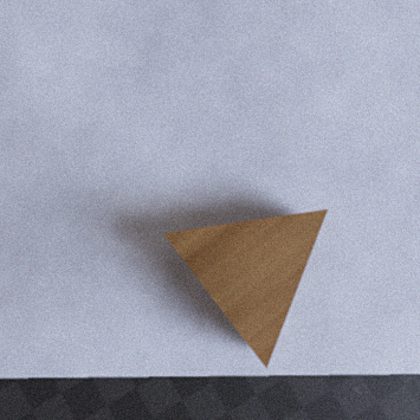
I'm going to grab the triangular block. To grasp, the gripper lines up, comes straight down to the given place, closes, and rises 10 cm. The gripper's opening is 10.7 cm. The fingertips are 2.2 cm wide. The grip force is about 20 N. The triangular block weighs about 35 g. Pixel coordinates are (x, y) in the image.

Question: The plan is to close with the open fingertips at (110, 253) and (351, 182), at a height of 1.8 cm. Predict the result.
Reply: It's held firmly, and lifts cleanly.
